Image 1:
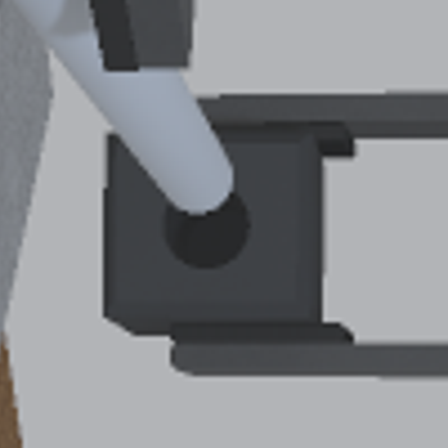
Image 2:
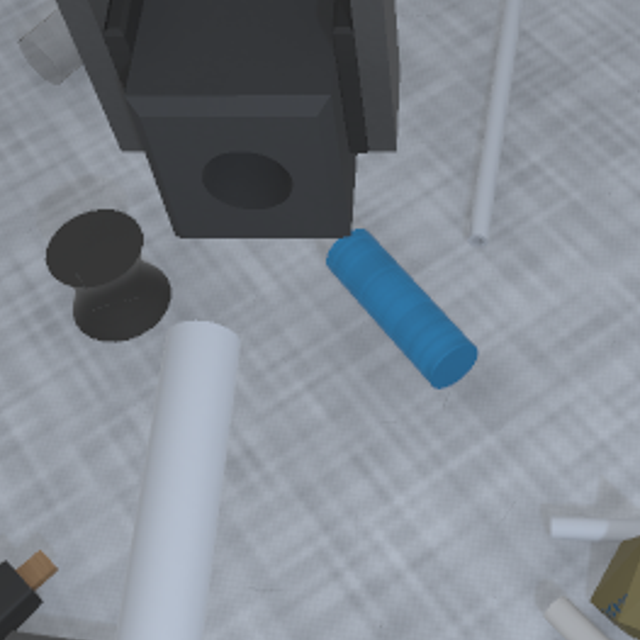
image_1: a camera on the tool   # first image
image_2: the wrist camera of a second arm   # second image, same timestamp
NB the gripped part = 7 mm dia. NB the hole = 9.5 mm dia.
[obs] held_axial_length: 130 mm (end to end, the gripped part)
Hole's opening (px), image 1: [206, 225]
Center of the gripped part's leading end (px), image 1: [197, 177]
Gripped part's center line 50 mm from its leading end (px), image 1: [122, 65]
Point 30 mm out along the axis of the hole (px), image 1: [169, 180]
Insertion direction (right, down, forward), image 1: [0.07, 0.04, 1.00]
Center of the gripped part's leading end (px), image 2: [203, 340]
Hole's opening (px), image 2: [247, 181]
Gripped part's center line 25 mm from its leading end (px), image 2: [165, 596]
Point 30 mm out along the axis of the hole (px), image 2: [213, 441]
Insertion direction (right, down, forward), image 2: [0.04, -0.87, 0.50]
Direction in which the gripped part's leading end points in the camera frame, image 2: [0.04, -0.86, 0.50]
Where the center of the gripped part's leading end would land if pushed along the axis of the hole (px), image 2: [227, 172]
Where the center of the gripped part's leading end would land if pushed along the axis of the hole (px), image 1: [219, 208]

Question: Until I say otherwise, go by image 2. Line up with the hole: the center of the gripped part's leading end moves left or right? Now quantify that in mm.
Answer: Right, 2.1 mm

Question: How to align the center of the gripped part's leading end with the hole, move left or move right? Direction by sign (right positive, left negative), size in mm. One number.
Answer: 2.1

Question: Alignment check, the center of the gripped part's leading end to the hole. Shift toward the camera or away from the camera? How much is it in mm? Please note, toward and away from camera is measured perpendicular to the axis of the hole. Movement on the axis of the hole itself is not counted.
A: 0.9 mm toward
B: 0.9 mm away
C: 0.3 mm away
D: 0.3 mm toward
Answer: B

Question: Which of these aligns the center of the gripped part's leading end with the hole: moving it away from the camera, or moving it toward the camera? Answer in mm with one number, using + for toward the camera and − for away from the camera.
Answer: -0.9
